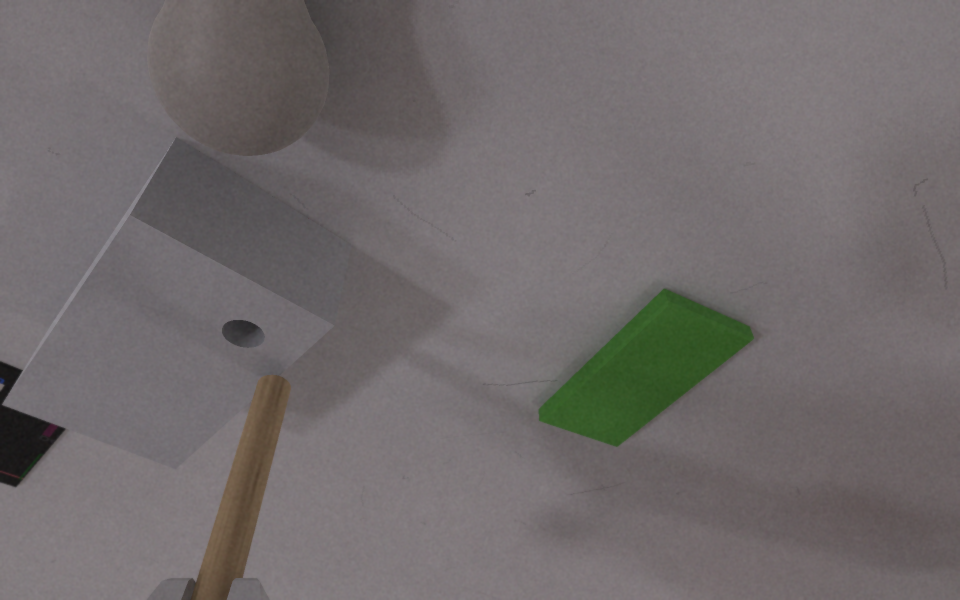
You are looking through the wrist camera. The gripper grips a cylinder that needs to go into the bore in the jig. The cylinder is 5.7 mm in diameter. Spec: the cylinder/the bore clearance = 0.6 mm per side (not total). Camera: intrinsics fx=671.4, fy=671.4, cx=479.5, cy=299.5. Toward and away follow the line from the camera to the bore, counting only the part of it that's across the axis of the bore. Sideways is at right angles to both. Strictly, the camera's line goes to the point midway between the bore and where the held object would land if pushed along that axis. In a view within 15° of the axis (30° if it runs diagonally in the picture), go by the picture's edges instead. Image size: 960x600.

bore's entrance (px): [243, 334]
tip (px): [274, 383]
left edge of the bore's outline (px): [222, 328]
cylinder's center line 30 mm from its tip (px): [229, 544]
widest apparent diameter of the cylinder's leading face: 28 px
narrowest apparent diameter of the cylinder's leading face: 18 px
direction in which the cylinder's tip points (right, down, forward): [-0.02, -0.66, 0.75]
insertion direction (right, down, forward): [0.00, -0.71, 0.71]
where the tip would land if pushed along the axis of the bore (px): [277, 373]
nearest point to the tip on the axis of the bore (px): [239, 344]

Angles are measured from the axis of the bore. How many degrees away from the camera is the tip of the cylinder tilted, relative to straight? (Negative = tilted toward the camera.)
4.0°

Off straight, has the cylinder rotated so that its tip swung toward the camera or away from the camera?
Away from the camera

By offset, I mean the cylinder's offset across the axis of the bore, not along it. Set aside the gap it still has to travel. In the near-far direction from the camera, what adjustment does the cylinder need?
Move it nearer the camera.

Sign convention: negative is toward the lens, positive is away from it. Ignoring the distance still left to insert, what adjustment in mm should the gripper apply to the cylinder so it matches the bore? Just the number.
-8
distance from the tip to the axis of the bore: 1.1 cm
